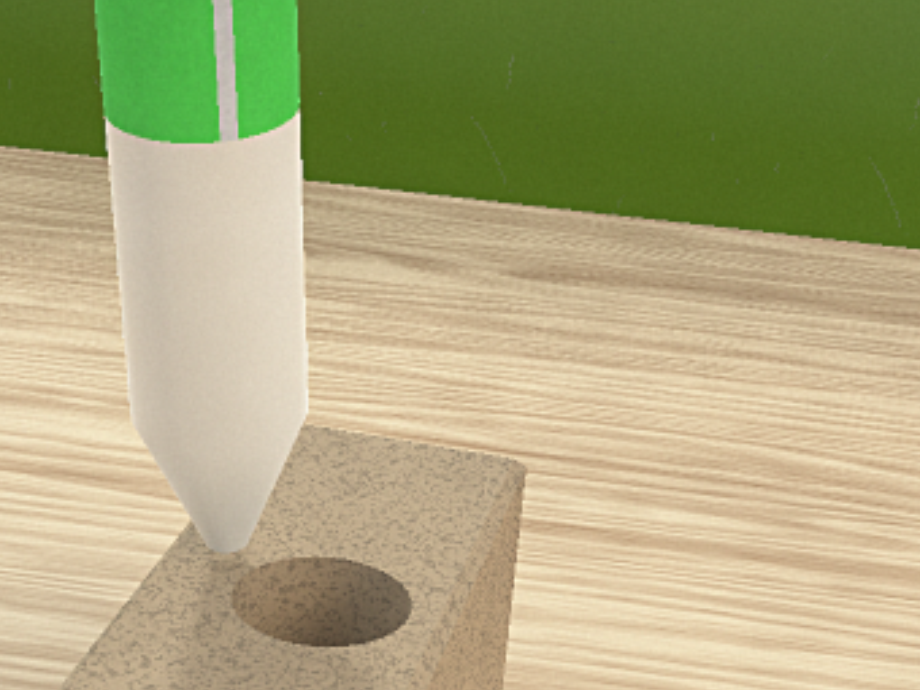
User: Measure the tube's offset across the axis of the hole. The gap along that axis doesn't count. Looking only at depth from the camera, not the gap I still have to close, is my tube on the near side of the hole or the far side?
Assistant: It's on the far side.
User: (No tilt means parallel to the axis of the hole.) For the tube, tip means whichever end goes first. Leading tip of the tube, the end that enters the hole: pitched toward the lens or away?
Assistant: Away
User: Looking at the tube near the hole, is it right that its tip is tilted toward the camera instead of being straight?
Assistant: No
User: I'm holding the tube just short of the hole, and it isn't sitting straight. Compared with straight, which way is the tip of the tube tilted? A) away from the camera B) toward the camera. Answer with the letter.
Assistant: A
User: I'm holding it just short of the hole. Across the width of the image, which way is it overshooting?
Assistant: To the left.
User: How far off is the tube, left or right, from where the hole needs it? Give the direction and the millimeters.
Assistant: 13 mm left
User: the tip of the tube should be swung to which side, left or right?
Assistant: left
